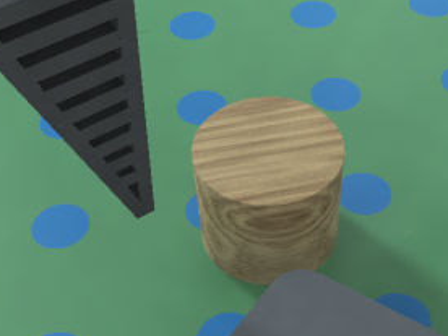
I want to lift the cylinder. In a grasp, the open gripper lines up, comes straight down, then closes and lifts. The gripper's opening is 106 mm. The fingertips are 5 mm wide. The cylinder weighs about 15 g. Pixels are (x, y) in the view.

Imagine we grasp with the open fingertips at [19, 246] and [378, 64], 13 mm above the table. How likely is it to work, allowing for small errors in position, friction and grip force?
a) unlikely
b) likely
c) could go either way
a
